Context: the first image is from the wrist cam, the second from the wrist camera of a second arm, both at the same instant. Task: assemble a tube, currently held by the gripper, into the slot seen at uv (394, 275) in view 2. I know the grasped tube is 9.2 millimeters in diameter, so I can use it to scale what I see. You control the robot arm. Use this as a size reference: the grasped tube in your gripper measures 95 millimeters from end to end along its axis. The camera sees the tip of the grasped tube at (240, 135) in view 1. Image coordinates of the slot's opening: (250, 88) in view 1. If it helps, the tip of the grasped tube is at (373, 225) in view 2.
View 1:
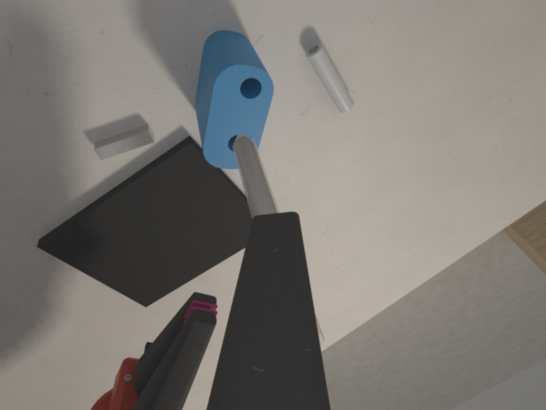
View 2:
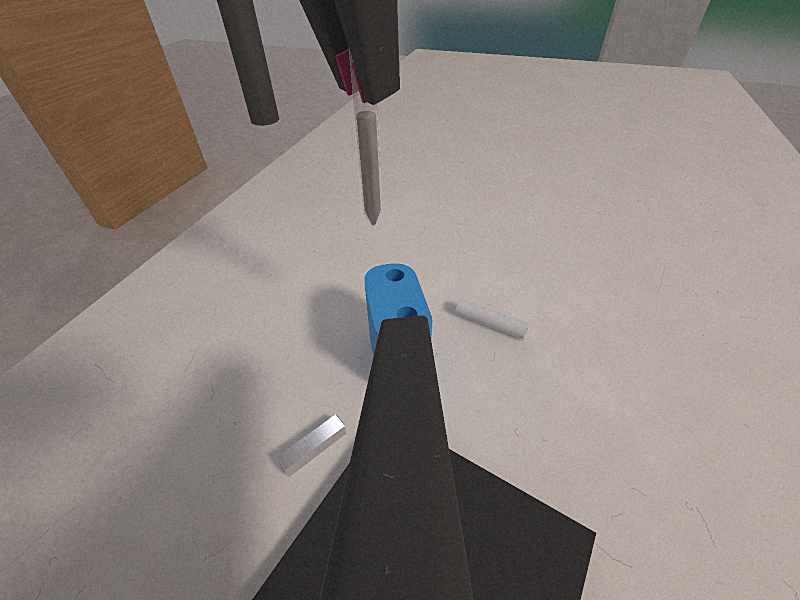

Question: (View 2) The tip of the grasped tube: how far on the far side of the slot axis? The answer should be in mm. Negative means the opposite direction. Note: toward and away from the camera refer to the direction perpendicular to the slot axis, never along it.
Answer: -7
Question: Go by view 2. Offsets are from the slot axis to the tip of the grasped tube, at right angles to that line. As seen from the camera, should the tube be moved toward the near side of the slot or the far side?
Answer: far
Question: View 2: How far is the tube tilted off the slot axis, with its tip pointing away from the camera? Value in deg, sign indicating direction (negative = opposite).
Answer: +1
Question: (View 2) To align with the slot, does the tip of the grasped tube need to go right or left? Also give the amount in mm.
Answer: right, 10 mm
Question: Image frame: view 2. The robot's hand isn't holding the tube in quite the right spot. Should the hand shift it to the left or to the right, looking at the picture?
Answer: It should shift it to the right.
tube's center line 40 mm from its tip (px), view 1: (260, 196)
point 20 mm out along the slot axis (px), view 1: (259, 106)
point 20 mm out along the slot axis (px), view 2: (394, 247)
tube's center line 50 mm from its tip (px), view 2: (366, 122)
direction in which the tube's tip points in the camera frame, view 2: [0.01, 0.69, 0.72]
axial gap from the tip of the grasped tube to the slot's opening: 39 mm
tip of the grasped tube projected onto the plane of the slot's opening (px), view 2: (377, 283)
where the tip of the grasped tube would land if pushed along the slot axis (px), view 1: (227, 94)
